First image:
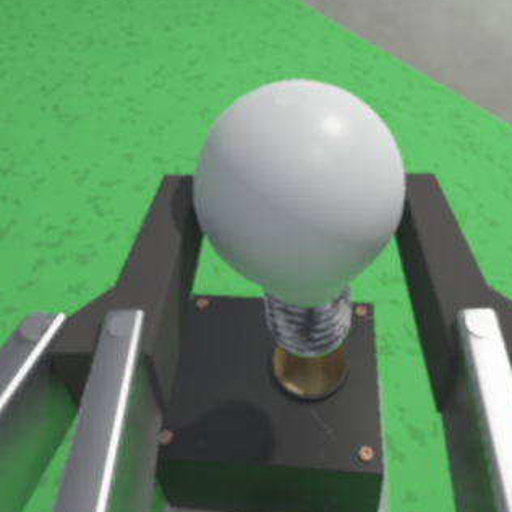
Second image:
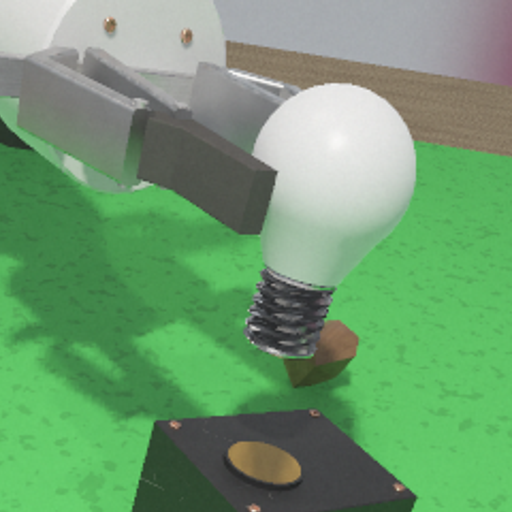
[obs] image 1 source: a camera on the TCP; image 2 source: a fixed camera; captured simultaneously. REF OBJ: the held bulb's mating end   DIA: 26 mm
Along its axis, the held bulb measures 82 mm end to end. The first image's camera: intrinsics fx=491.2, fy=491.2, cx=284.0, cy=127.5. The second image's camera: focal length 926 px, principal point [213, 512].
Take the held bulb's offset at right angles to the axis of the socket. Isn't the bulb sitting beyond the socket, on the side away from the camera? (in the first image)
No
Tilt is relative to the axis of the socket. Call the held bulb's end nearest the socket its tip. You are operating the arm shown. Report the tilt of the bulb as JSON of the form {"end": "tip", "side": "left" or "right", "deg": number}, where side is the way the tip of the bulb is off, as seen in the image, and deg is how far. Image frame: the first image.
{"end": "tip", "side": "right", "deg": 2}
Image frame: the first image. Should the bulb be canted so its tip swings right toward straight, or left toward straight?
Left
